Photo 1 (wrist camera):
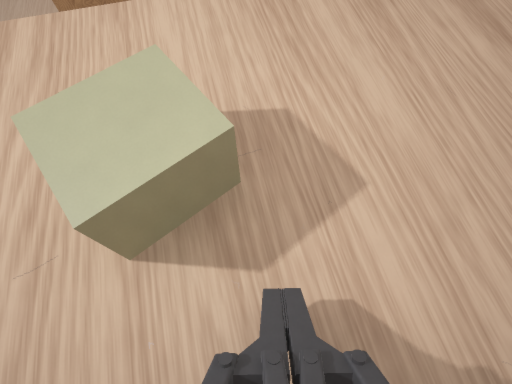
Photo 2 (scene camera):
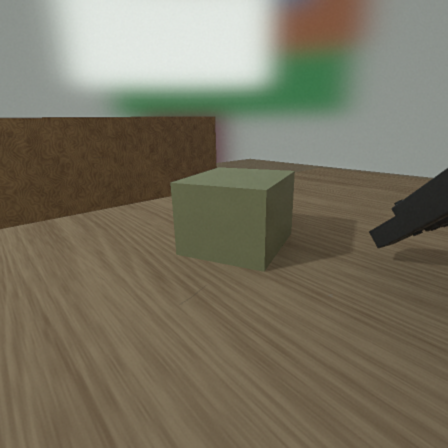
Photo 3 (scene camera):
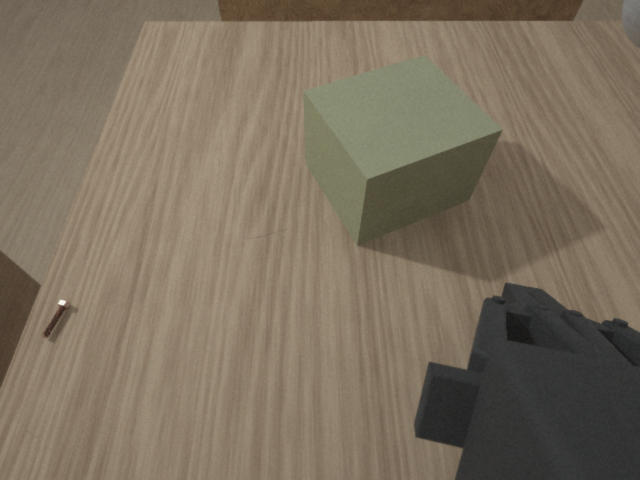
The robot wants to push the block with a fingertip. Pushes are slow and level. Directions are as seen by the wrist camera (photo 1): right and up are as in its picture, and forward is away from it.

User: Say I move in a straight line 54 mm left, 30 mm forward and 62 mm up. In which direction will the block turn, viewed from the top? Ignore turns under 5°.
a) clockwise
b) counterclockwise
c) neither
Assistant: b

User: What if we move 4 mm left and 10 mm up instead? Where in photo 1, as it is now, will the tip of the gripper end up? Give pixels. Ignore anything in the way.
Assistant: (271, 275)
